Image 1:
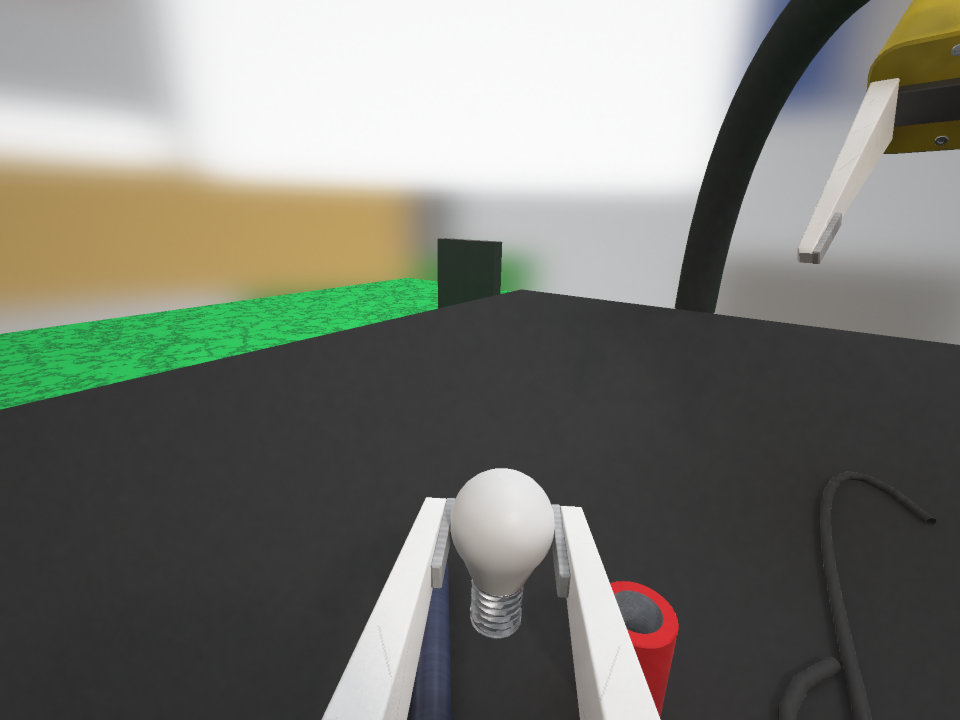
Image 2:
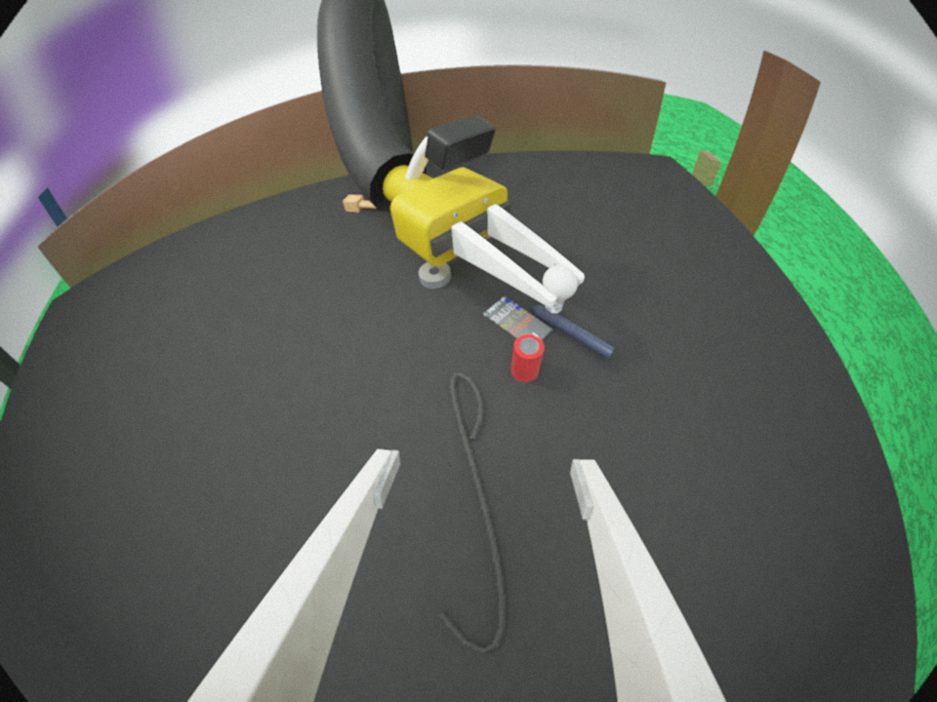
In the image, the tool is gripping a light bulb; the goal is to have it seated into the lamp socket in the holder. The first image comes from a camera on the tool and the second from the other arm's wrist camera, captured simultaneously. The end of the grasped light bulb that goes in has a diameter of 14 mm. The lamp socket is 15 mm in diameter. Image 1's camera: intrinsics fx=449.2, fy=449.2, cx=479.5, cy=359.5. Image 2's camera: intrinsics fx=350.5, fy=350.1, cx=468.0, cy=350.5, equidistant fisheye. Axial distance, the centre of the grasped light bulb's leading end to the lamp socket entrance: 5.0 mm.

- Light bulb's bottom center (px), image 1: [495, 618]
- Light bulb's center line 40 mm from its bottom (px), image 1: [504, 486]
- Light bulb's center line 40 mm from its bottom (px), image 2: [562, 273]
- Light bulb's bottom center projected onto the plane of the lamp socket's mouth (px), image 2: [552, 310]
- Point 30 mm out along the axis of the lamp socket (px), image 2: [533, 321]
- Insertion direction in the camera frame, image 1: [-0.02, 0.95, 0.31]
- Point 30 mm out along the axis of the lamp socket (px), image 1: [649, 524]
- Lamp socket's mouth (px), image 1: [635, 611]
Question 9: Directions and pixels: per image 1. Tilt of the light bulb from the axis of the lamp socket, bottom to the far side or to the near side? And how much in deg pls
Near side, 3°
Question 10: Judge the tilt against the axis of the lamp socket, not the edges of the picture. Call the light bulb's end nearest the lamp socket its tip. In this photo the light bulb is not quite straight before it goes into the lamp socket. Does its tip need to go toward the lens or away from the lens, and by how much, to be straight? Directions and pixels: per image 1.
Away from the lens, 3°
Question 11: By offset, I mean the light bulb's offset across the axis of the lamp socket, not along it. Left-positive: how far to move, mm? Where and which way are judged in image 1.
-37.7 mm
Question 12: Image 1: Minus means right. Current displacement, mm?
37.7 mm
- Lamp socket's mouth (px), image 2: [529, 345]
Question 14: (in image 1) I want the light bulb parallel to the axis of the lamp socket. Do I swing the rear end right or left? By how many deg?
Left, 1°
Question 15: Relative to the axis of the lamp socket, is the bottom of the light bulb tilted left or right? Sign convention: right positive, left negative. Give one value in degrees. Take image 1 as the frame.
-1
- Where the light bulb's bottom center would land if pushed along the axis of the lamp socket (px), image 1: [494, 633]
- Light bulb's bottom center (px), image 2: [553, 306]
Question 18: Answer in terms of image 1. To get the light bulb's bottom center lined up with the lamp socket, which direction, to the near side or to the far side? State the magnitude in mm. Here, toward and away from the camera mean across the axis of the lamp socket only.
Far side, 18.6 mm
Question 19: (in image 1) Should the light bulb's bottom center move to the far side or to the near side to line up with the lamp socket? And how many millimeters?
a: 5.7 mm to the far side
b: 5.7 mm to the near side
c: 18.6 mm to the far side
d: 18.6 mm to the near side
c
